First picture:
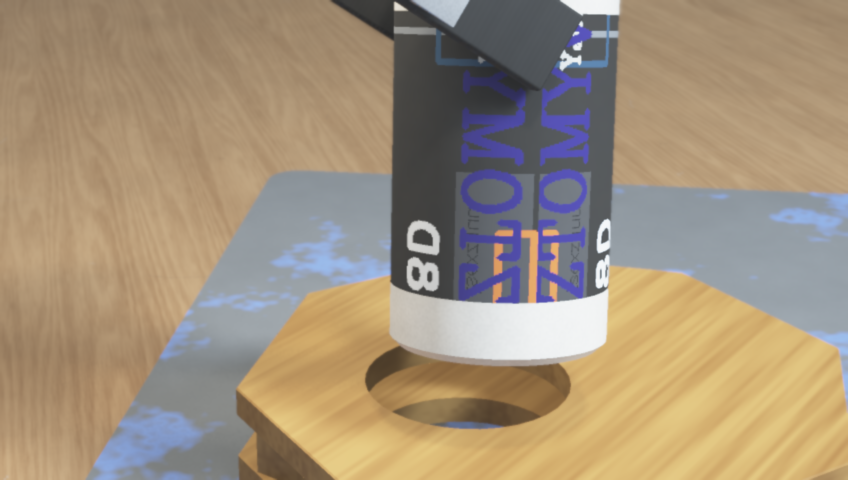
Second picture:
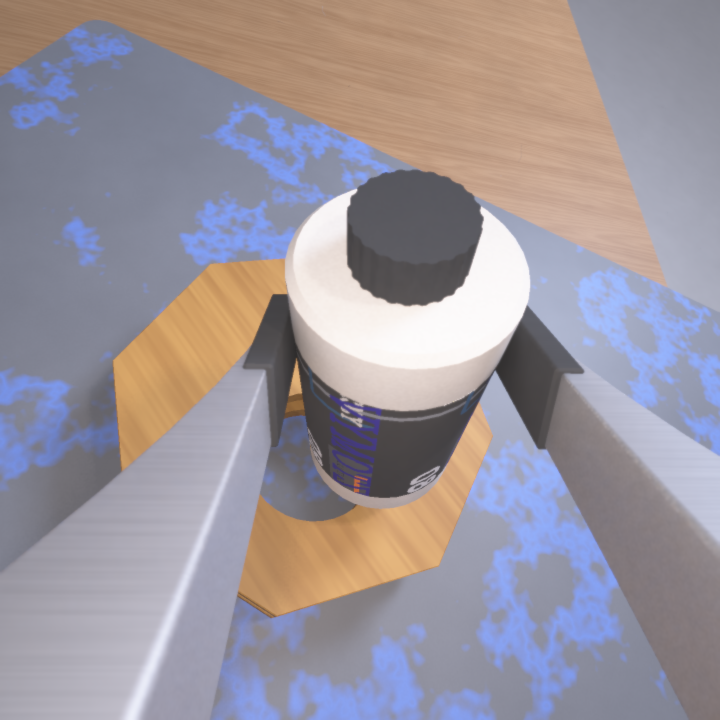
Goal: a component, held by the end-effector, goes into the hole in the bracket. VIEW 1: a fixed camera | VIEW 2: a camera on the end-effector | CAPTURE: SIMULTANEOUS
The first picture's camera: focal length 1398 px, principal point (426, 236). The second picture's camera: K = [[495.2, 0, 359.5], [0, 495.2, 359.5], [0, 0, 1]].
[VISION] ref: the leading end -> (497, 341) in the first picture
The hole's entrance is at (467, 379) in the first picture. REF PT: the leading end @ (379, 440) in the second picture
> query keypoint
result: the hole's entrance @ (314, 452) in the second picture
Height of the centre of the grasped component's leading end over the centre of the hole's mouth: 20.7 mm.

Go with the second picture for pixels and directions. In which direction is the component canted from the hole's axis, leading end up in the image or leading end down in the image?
down

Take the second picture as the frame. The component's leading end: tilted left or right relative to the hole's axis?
right

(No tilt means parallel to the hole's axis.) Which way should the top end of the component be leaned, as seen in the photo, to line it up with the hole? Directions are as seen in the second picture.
Right
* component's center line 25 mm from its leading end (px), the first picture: (499, 239)
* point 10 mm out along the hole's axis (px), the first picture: (468, 344)
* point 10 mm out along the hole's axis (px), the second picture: (318, 445)
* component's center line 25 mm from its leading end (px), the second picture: (384, 411)
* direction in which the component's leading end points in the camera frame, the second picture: [-0.03, 0.53, 0.85]
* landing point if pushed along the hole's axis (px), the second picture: (366, 457)
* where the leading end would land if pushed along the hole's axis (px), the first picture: (494, 417)

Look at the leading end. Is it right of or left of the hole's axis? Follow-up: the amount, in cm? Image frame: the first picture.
0.7 cm right
